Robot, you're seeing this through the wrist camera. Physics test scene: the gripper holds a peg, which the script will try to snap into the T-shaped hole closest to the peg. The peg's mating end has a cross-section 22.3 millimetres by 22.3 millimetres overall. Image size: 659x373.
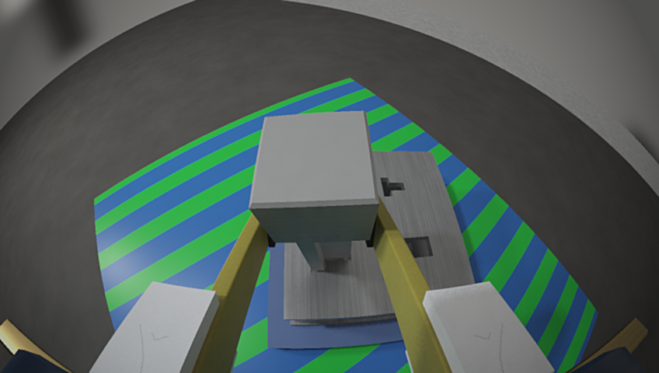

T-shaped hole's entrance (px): (330, 252)
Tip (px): (331, 251)
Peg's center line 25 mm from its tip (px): (328, 237)
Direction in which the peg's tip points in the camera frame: [0.06, 0.51, 0.86]
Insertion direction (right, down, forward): [-0.04, 0.59, 0.80]
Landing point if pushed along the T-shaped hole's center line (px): (330, 252)
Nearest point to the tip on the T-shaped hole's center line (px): (330, 251)
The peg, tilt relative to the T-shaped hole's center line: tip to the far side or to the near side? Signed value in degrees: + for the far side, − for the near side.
6.3
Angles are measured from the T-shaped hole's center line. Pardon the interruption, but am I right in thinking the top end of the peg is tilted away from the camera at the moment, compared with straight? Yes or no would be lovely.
No
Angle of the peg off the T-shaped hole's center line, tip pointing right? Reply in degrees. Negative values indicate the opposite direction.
4.9
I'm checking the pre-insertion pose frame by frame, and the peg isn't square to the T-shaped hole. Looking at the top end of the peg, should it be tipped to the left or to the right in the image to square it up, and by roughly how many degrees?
To the right, about 4.9°
